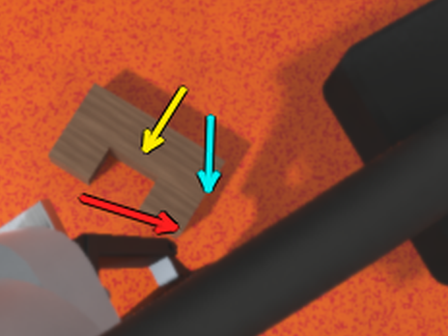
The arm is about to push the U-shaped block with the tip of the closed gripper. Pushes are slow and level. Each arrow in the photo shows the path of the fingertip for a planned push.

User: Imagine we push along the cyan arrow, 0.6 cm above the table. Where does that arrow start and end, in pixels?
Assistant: From (210, 117) to (208, 189)

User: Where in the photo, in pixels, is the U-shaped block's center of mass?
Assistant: (138, 157)

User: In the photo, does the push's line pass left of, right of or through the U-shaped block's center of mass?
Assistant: Right of it

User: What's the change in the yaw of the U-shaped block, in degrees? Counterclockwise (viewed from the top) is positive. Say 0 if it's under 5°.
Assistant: -27
